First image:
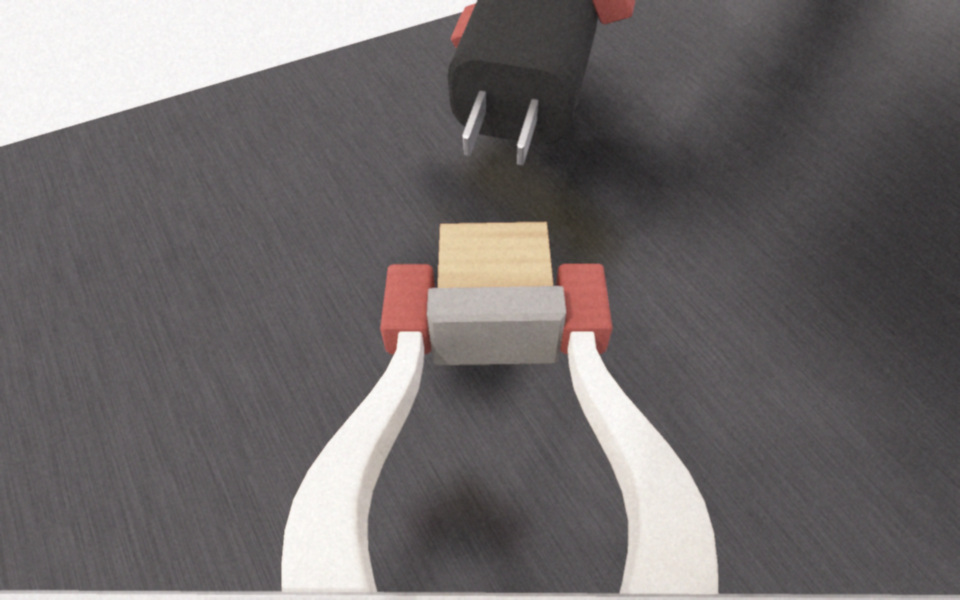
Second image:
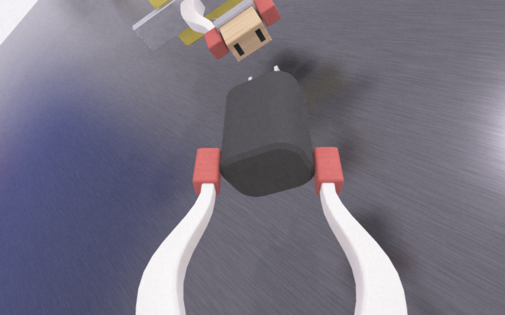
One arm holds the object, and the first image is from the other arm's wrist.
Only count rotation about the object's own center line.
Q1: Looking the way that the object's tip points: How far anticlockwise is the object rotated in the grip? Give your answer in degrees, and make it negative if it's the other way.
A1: 26
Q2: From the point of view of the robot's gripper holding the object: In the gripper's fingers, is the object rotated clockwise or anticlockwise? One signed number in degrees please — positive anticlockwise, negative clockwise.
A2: 26
